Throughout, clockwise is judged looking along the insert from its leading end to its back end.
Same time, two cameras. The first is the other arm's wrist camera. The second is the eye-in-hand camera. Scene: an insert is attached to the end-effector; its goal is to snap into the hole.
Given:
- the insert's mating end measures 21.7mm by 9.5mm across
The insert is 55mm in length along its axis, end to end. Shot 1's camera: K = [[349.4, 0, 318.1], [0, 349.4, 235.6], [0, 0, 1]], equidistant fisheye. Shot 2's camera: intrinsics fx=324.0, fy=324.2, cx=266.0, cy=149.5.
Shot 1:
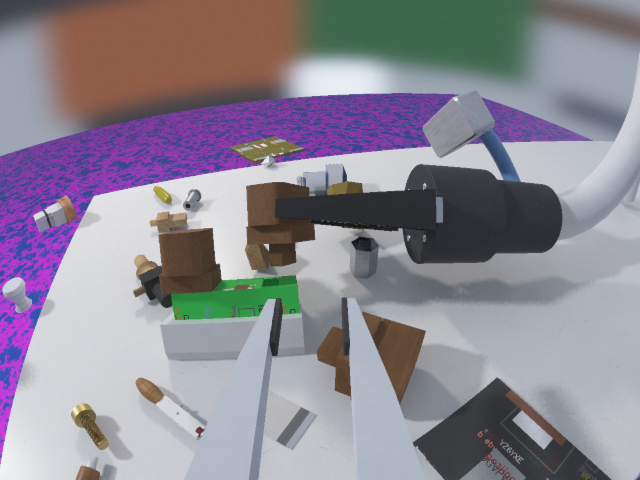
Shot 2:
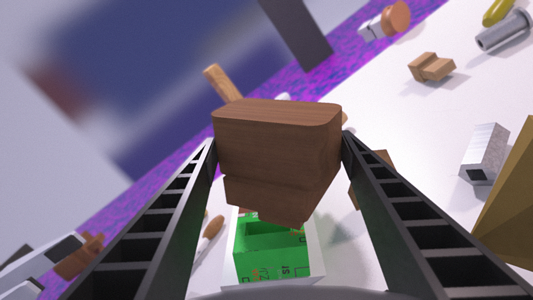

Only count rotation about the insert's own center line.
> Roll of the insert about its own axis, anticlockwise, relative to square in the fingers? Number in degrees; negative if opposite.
27.0
